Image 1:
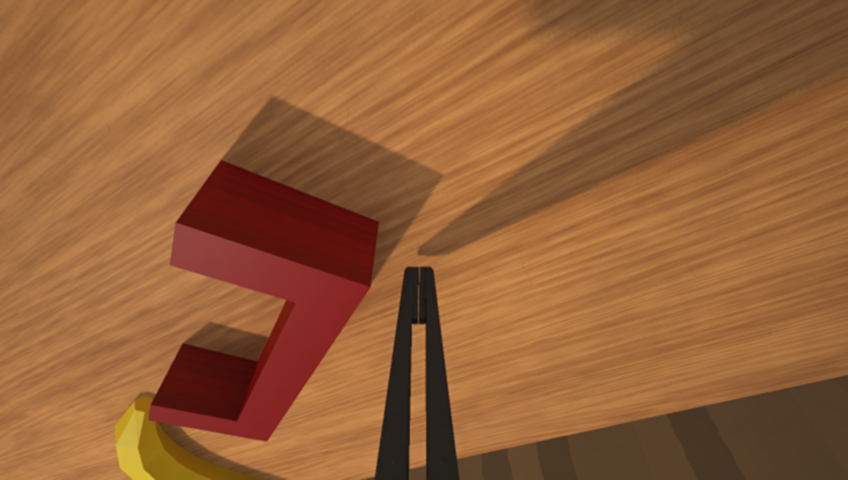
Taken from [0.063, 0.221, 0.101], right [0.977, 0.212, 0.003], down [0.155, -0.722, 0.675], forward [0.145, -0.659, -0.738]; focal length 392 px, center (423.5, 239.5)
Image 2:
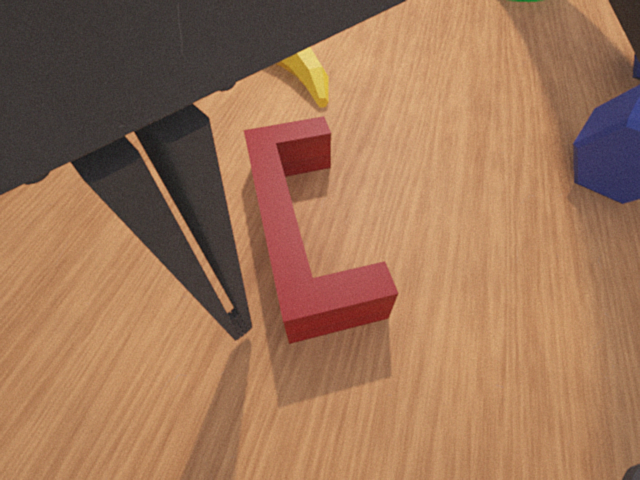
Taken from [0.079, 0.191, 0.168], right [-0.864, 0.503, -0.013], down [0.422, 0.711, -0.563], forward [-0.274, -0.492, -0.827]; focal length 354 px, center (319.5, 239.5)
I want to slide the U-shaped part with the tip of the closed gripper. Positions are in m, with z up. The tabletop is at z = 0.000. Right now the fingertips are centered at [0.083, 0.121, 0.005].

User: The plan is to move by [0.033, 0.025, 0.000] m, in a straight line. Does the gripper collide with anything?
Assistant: No

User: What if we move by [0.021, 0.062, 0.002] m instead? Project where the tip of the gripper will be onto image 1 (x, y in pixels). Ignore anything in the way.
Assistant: [546, 123]
